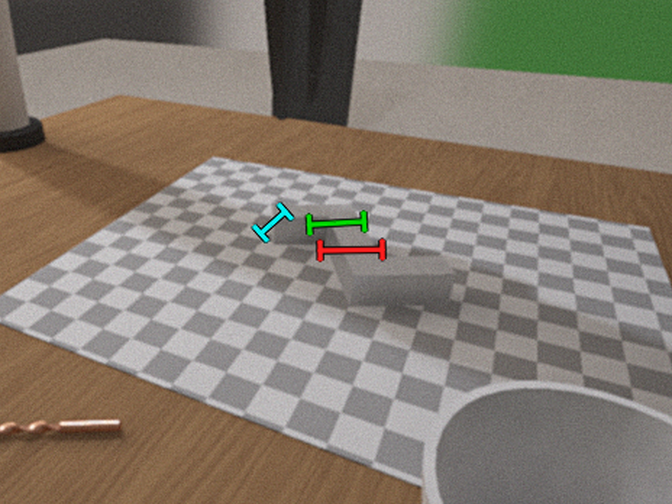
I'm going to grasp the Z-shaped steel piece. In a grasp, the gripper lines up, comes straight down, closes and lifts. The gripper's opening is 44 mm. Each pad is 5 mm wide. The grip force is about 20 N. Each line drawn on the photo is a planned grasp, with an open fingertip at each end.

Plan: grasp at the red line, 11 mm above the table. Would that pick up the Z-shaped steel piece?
Yes.
